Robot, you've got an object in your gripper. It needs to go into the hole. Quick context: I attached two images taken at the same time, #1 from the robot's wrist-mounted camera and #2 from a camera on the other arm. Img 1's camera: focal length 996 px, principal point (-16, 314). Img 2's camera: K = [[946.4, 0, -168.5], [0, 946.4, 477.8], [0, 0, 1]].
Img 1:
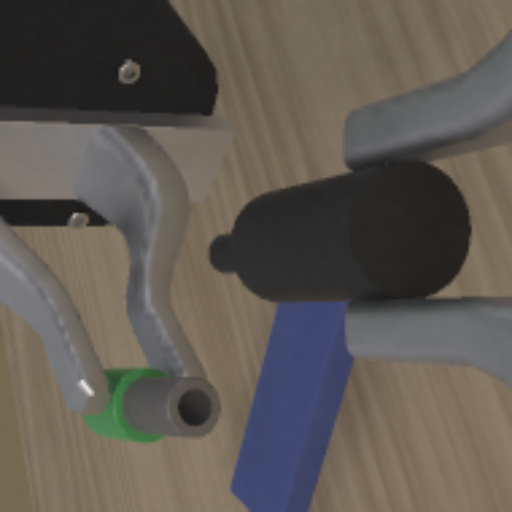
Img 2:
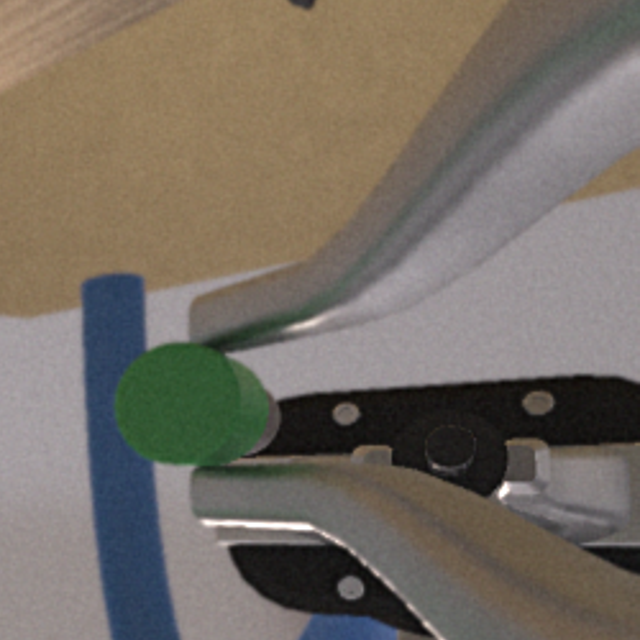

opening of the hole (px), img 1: (195, 407)
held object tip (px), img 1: (226, 254)
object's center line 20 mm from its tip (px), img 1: (311, 242)
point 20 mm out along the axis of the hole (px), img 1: (276, 411)
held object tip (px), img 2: (450, 446)
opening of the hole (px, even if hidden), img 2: (240, 418)
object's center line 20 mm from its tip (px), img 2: (447, 463)
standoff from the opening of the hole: 16 mm
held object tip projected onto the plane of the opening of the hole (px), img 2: (443, 441)
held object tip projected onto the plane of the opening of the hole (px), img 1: (166, 267)
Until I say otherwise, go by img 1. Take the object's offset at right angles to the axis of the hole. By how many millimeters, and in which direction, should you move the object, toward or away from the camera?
3 mm away from the camera
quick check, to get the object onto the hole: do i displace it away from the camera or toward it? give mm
away from the camera, 3 mm
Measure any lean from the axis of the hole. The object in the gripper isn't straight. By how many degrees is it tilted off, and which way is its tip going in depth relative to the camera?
5°, tip away from the camera
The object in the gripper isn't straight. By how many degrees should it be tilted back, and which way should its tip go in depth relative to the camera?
5°, tip toward the camera
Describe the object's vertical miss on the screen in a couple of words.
Too far up
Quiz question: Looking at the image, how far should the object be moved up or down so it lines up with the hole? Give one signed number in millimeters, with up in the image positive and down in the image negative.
-21 mm
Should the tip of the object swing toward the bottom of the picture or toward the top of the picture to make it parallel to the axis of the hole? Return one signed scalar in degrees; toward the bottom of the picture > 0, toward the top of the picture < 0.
3
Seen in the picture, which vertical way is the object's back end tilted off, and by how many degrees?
Down, 3°
